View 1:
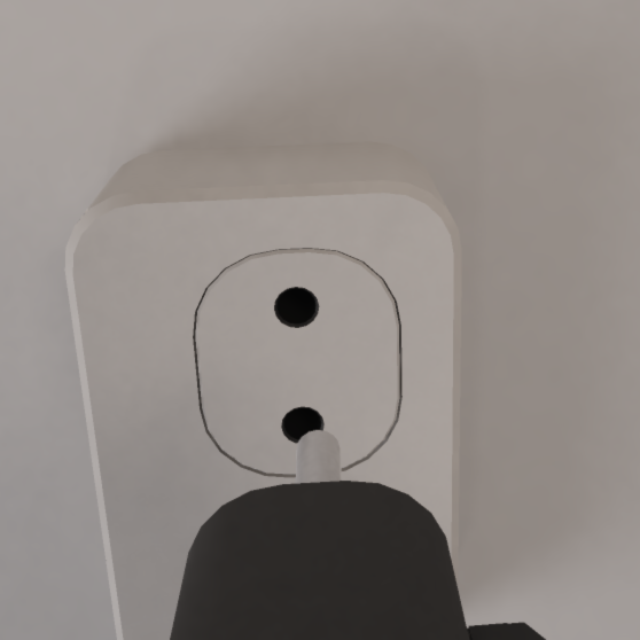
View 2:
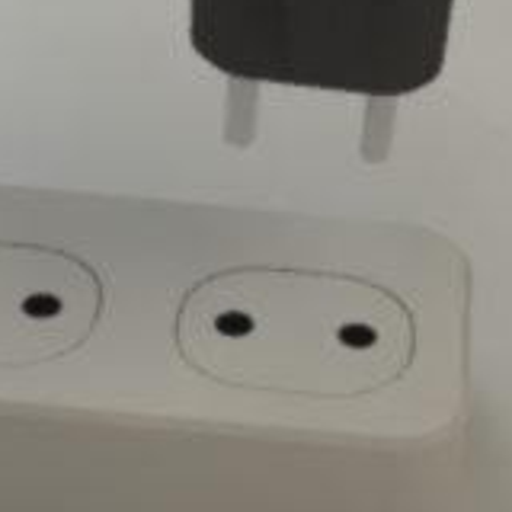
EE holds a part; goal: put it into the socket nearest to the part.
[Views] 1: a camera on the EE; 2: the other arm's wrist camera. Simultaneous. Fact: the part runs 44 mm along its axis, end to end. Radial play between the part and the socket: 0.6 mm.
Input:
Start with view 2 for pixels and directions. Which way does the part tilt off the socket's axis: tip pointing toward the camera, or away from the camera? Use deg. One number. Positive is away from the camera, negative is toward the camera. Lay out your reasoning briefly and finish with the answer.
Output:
If it were straight, the part would be seen about 56° from end-on
It's seen about 57° from end-on
Its tail end leans 57 - 56 = 1° away from the camera, so its tip points toward the camera
So: -1

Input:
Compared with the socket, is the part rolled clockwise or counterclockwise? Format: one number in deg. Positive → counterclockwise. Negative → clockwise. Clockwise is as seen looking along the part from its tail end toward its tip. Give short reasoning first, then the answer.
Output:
Across its tip, its midline runs from (224,138) to (389,158)
Matched to the socket, that would run from (224,137) to (389,158)
So it's rolled about 0°
So: 0

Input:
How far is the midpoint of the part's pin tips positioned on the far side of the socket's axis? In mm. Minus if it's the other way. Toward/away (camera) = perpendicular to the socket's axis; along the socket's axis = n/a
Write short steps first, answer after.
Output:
View 2: tip at (307,148), socket at (295,329)
View 1: tip at (322,526), socket at (299,367)
Let g be the gap along the axis, d the offset away from view 2's camera, and s the offset to the right in view 2
s ≈ 0.1 mm
In view 2 it looks 25.2 mm out along the axis: 0.77 g + 0.64 d = 25.2
In view 1 it looks 2.3 mm across the axis (right is positive): -1.0 d - 0.09 s = 2.3
Solving: g = 34.6 mm, d = -2.3 mm
So: -2.3

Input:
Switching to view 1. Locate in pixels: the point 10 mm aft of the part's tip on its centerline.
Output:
(323,594)

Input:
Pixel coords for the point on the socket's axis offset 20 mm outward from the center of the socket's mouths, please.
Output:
(300,448)

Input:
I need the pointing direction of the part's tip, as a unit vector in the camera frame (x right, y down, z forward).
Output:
[-0.05, -0.27, 0.96]

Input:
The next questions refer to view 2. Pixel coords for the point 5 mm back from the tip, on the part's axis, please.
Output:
(310,117)

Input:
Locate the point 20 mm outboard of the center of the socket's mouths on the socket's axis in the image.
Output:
(302,223)

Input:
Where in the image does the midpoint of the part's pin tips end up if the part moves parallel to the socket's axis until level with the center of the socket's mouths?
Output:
(295,339)

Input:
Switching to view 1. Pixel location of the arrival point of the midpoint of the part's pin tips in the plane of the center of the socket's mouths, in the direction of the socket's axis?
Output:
(315,365)
